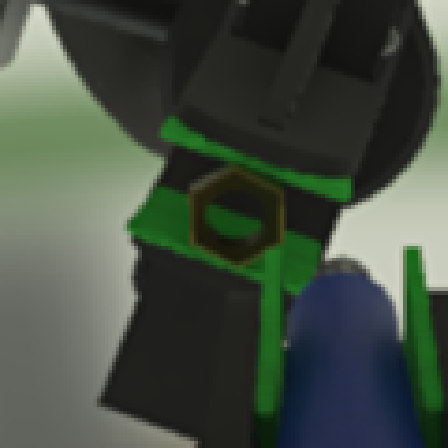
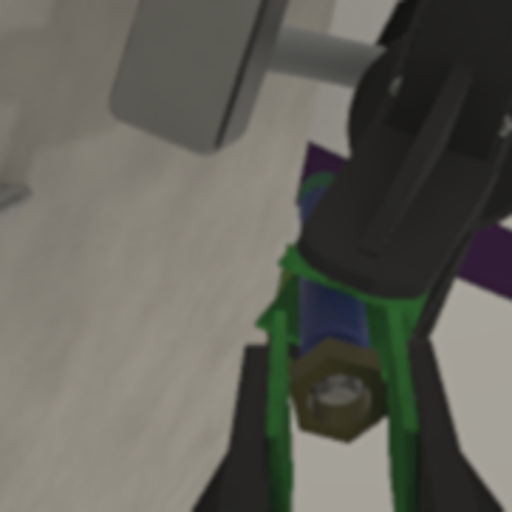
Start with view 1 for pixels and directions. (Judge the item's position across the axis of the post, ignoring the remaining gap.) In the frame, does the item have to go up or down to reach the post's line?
It has to go down in the frame.
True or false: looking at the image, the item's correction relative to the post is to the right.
True
